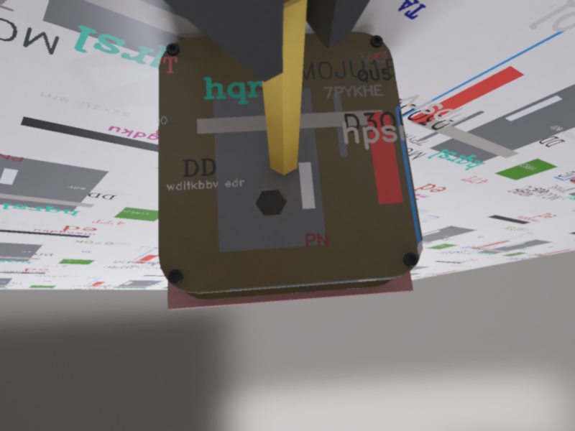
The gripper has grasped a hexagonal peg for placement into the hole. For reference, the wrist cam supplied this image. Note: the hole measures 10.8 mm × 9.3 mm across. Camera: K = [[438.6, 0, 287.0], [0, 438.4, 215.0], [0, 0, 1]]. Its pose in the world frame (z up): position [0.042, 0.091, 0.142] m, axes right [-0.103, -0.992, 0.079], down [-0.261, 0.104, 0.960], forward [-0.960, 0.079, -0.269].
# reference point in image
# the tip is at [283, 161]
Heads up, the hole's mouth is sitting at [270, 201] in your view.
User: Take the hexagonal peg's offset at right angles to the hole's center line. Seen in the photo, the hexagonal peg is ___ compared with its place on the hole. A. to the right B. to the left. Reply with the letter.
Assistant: A

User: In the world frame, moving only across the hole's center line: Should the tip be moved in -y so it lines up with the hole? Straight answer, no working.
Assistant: No

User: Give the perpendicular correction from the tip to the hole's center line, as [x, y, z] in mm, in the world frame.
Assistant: [0.8, 5.2, 13.6]

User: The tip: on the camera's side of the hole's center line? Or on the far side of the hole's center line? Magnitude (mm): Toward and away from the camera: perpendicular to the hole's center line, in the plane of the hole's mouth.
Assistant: Far side, 14.1 mm

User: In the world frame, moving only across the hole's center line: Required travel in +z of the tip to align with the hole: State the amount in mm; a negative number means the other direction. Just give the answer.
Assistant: 13.6

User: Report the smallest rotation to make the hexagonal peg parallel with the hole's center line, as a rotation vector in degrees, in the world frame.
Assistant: [0, 0, -2]

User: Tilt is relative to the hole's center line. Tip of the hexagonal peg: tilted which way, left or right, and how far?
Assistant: 2° to the right

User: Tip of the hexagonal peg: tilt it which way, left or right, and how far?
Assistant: 2° to the left
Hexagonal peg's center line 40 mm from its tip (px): [282, 100]
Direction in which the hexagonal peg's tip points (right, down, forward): [0.00, 0.27, 0.96]
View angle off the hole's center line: 18°
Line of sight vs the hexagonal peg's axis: 23°
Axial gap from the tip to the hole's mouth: 1.6 mm
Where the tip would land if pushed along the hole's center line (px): [283, 163]
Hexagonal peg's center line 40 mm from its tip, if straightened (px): [289, 99]
